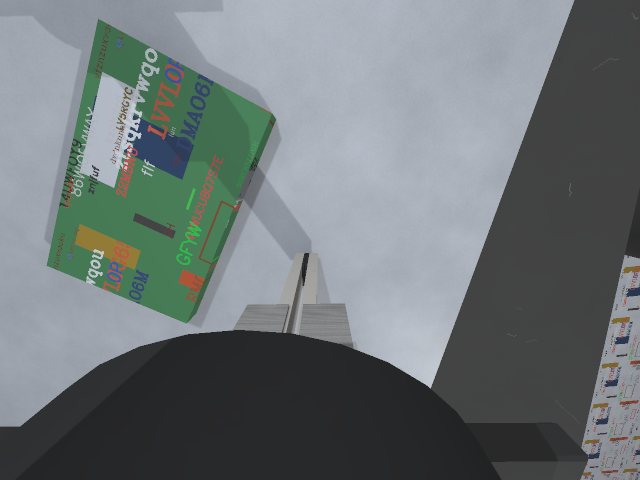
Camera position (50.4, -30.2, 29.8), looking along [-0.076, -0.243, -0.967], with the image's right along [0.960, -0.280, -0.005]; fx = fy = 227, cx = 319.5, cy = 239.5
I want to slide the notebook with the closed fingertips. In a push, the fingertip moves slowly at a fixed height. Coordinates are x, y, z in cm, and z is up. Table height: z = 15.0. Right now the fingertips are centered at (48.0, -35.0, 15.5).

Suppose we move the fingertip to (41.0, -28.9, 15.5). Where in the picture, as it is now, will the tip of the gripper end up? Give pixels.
(170, 203)

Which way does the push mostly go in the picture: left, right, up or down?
left

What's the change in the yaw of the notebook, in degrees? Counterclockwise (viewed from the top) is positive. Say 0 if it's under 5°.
0
